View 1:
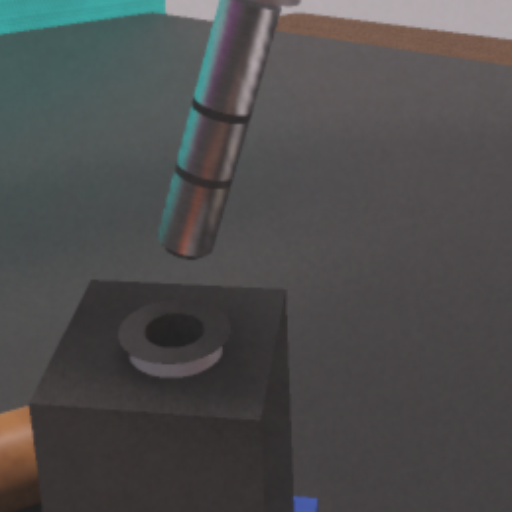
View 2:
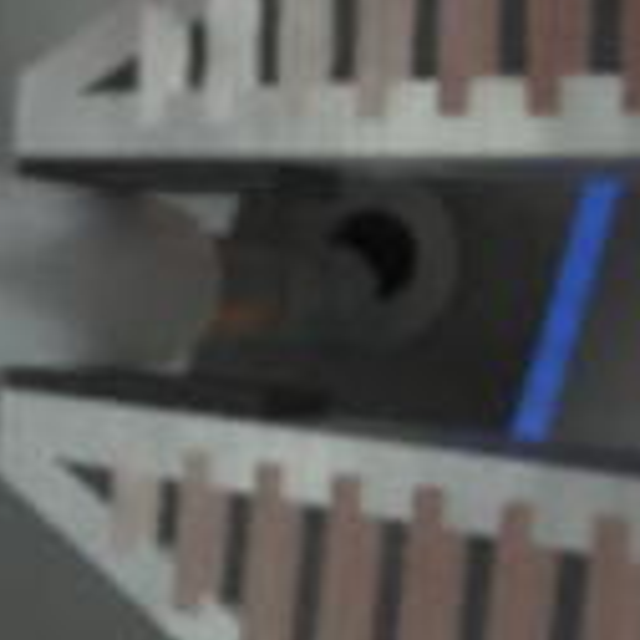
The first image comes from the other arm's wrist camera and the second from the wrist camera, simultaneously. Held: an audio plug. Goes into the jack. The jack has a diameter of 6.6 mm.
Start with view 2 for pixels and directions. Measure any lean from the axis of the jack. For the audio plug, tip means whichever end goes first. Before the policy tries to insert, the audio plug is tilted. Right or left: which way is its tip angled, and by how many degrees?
Right, 18 degrees
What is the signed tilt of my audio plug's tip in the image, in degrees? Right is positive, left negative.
18°
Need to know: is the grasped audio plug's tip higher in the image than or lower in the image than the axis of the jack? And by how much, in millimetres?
Lower, 3 mm
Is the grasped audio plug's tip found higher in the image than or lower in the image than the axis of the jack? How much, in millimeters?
Lower, 3 mm
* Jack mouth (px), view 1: [174, 330]
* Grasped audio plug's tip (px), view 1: [183, 249]
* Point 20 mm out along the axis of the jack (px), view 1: [161, 164]
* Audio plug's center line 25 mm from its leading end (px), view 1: [241, 36]
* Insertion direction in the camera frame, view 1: [0.07, 0.94, 0.34]
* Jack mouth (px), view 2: [372, 255]
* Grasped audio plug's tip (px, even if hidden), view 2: [338, 295]
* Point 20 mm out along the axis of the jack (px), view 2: [353, 240]
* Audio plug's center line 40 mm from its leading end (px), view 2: [63, 276]
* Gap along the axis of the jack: 8 mm
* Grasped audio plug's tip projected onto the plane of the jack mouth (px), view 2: [346, 298]
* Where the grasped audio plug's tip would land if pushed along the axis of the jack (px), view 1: [187, 313]
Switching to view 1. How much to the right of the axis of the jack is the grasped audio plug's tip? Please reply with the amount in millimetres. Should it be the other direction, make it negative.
+2
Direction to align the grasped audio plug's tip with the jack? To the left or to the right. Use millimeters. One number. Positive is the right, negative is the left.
-2
